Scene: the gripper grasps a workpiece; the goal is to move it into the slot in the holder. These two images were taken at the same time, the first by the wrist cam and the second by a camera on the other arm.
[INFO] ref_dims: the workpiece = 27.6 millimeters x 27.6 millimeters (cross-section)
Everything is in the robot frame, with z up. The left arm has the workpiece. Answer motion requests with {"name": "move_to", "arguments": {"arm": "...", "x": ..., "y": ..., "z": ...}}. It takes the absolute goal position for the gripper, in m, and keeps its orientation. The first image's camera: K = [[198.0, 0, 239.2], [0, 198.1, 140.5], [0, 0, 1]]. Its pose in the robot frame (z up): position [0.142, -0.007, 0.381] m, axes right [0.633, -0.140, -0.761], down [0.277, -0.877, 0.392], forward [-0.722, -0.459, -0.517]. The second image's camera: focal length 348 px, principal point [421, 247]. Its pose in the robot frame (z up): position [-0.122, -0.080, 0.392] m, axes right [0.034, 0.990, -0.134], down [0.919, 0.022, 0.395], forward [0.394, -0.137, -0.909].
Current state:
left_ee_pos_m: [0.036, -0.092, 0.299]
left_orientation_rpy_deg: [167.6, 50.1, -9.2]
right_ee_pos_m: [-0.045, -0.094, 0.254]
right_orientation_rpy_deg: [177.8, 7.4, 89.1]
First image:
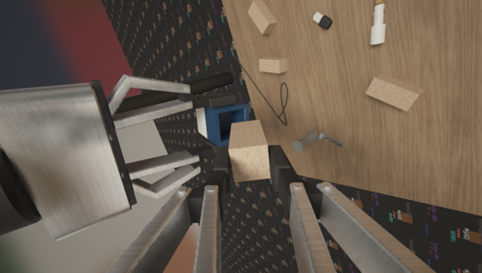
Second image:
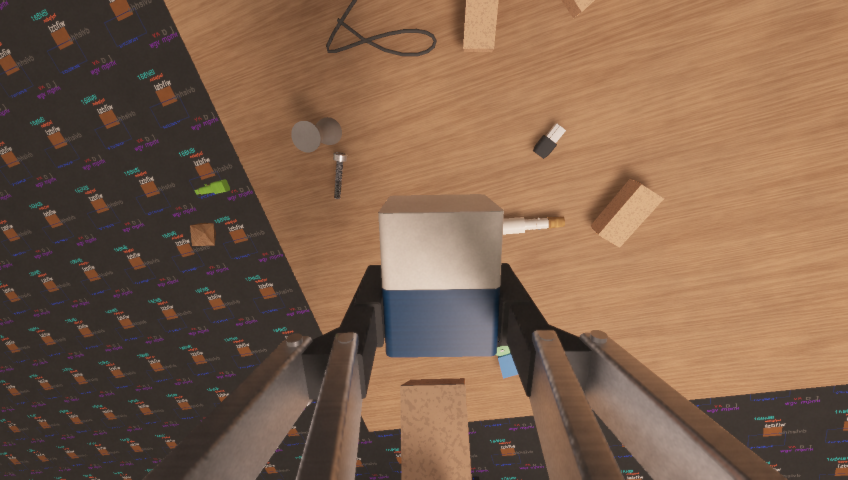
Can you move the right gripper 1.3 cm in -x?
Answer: {"name": "move_to", "arguments": {"arm": "right", "x": -0.058, "y": -0.094, "z": 0.254}}
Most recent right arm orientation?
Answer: [177.8, 7.4, 89.1]
